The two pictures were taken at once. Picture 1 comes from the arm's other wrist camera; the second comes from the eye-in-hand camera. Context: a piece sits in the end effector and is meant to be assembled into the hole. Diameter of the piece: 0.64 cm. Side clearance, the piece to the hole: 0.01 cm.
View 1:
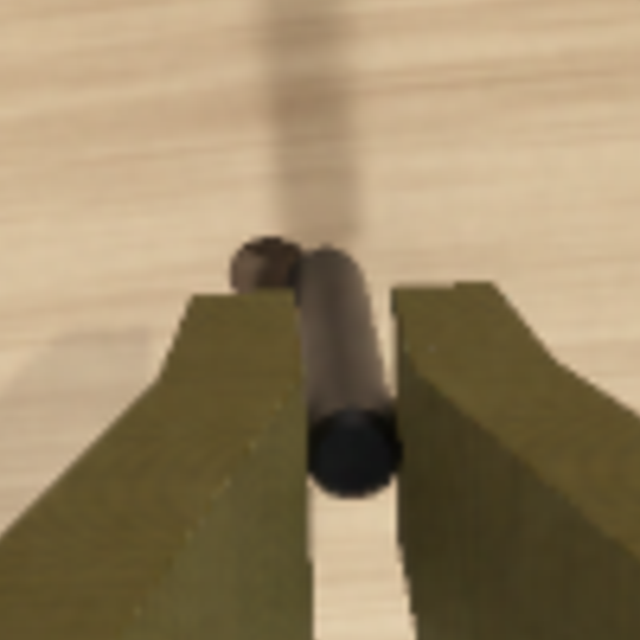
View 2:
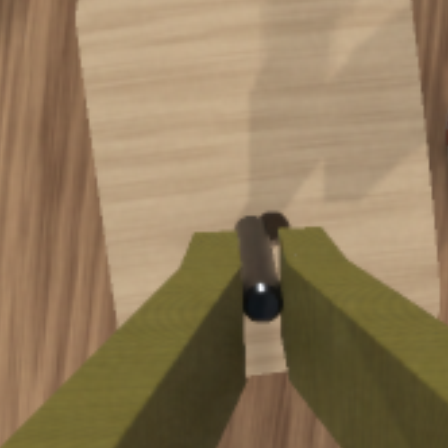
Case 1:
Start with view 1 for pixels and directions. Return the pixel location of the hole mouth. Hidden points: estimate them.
(270, 274)
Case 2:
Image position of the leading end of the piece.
(325, 283)
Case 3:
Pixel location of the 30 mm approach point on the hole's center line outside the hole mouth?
(267, 476)
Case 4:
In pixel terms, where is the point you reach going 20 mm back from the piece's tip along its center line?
(338, 365)
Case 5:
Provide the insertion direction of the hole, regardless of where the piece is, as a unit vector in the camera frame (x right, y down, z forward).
[0.03, -0.59, 0.81]
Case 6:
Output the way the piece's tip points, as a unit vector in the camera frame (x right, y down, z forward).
[-0.01, -0.42, 0.91]
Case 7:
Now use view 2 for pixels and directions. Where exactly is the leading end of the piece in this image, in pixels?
(250, 231)
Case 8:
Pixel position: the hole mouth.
(272, 229)
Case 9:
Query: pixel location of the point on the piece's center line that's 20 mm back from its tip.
(256, 265)
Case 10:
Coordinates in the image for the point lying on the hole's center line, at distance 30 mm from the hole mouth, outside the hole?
(291, 248)
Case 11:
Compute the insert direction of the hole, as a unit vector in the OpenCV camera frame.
[-0.04, -0.24, 0.97]
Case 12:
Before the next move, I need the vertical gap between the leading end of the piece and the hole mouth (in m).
0.0018
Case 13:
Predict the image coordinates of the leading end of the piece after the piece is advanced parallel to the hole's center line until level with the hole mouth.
(249, 230)
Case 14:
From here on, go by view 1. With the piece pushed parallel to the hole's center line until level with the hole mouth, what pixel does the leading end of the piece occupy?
(324, 273)
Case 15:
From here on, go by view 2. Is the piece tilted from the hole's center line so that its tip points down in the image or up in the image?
Up
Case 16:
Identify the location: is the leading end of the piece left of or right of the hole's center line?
Left
